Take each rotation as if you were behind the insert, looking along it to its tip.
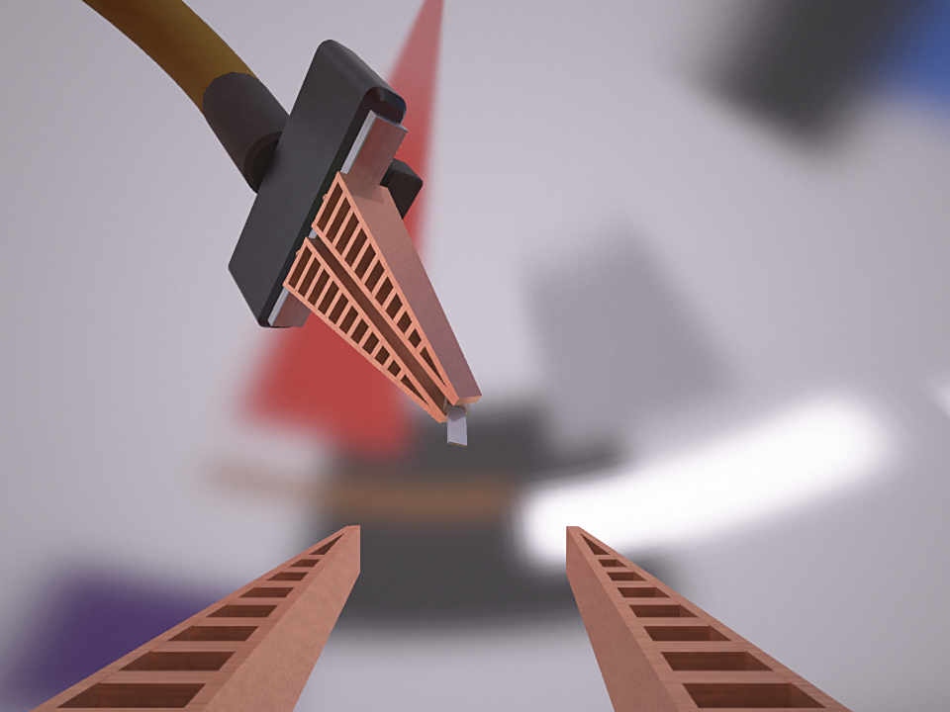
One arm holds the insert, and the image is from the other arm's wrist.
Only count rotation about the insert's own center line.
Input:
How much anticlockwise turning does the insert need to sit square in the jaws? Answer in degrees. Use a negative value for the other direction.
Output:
+11
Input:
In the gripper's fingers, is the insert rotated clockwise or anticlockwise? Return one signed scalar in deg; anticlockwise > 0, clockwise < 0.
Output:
-11
